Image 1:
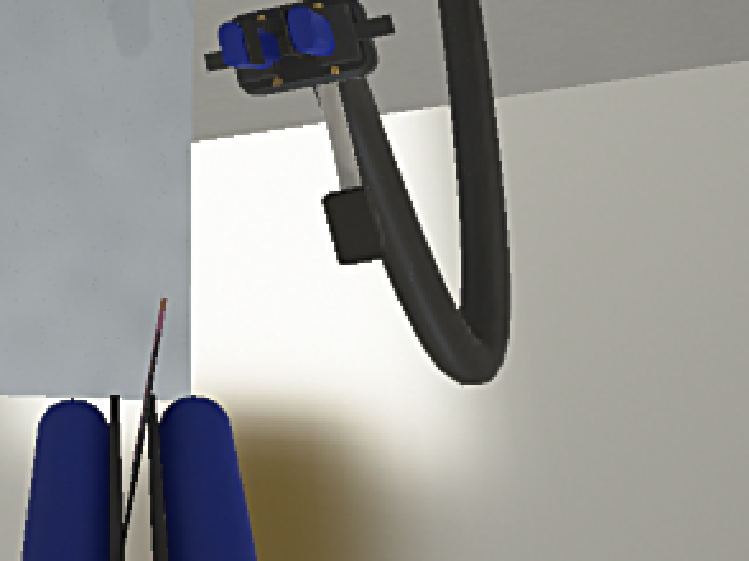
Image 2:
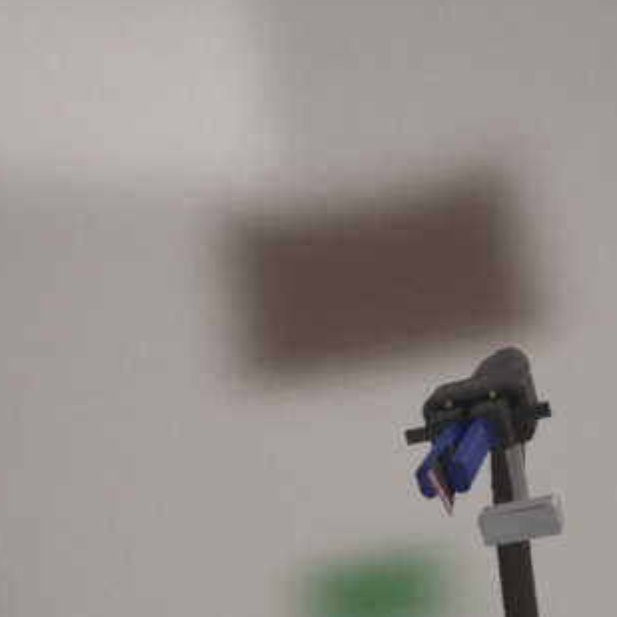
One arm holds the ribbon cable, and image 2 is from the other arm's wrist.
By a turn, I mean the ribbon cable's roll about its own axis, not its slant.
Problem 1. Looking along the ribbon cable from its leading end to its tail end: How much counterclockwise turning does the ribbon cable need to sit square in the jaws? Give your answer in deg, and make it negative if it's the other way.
-11

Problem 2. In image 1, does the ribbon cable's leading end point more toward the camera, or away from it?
away
